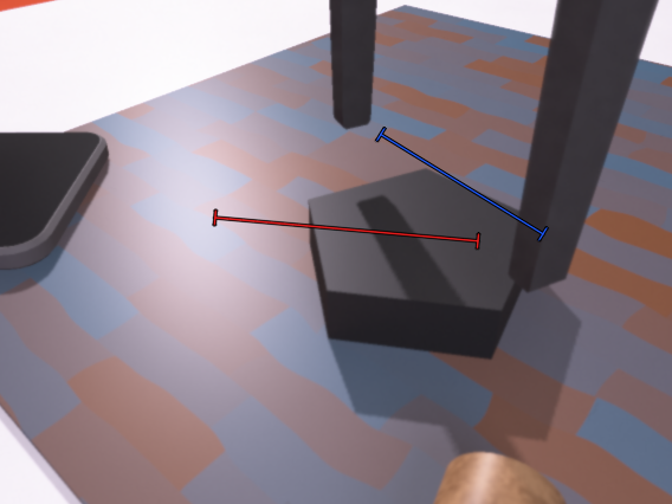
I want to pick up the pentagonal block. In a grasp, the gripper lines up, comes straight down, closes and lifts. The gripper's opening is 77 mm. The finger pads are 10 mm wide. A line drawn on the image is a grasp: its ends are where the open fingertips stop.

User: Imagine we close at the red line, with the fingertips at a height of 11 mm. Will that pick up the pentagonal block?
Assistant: No.
